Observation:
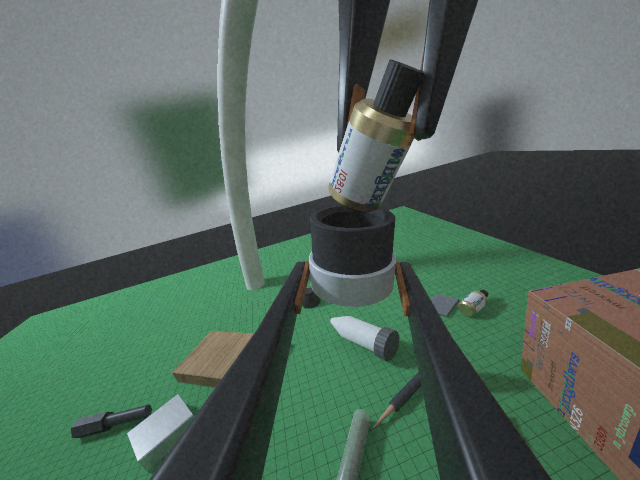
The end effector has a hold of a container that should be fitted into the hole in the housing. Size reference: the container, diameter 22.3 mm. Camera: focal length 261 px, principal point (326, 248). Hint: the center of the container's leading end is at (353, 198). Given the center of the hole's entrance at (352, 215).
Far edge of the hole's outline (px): (352, 206)
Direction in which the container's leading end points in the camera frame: [-0.27, 0.71, 0.65]
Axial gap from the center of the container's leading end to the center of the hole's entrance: 5 mm
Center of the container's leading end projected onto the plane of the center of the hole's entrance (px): (352, 210)
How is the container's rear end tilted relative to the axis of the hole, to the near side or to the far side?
Near side
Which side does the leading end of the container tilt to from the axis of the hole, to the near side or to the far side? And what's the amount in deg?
Far side, 16.3°
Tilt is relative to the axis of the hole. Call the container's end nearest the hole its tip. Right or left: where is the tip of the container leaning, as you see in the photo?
left
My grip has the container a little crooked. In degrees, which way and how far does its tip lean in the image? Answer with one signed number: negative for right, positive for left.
19.4°
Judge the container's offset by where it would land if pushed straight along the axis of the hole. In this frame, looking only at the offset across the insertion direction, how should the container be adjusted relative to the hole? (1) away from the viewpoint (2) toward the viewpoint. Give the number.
2
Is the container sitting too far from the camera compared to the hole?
Yes
